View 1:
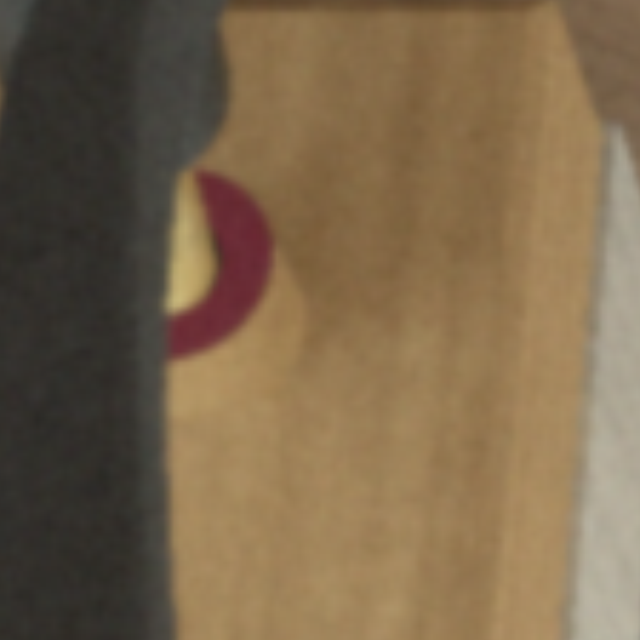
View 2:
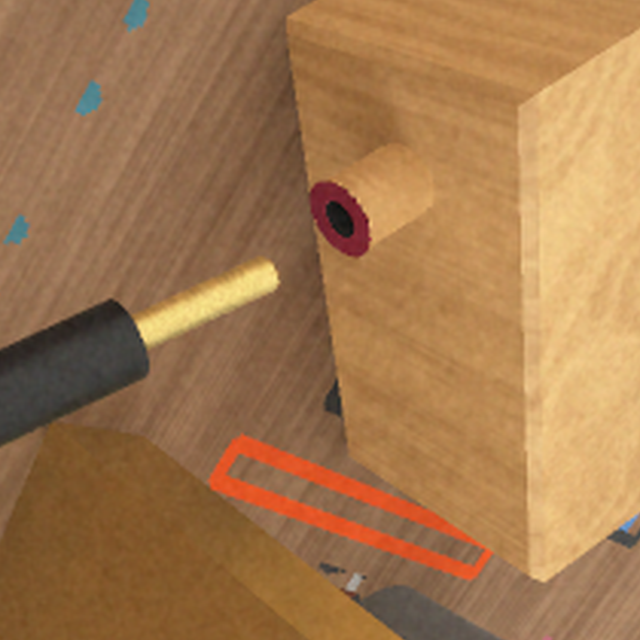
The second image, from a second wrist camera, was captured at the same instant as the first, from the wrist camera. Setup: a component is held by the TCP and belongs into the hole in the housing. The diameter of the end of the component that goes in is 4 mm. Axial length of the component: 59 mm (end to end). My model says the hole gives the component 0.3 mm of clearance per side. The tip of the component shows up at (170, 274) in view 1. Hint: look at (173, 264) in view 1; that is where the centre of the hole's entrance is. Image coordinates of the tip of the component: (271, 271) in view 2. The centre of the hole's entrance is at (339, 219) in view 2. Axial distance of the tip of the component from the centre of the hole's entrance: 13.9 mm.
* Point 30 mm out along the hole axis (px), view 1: (16, 17)
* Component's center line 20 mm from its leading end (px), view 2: (108, 347)
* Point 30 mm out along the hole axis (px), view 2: (127, 353)
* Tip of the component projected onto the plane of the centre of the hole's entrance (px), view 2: (371, 207)
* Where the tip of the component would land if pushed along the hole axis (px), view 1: (234, 374)

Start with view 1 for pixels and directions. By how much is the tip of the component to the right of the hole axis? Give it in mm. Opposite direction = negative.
4

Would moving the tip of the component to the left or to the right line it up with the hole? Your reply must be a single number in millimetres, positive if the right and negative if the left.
-4

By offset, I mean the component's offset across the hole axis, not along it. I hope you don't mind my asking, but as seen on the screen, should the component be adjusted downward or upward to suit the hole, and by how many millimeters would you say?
Upward, 5 mm

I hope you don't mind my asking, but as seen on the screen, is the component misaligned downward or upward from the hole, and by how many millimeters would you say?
Downward, 5 mm
